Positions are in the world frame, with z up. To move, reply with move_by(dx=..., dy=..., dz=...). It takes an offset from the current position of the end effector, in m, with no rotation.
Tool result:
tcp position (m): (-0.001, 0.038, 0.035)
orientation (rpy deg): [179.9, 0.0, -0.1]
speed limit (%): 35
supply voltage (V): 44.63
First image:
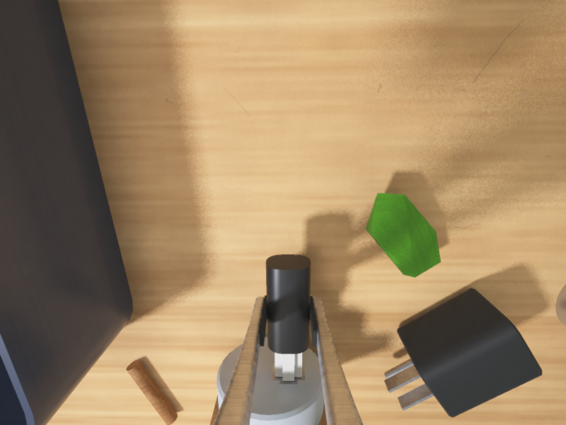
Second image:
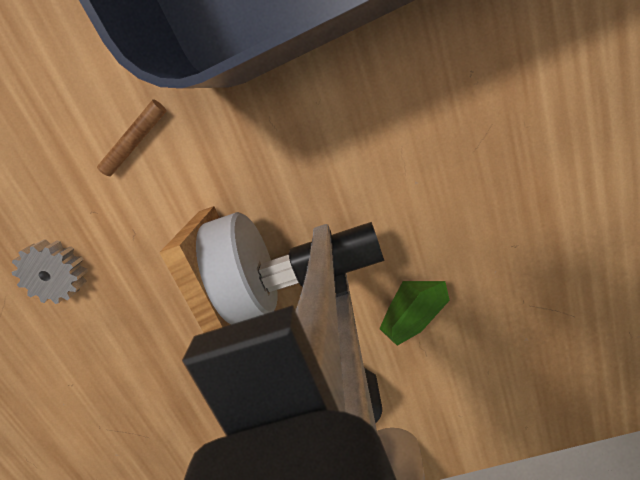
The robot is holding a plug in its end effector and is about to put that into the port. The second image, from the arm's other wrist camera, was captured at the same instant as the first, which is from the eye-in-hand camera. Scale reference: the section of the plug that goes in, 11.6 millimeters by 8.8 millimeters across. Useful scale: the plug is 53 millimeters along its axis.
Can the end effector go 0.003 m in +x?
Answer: move_by(dx=0.003, dy=0.000, dz=0.000)
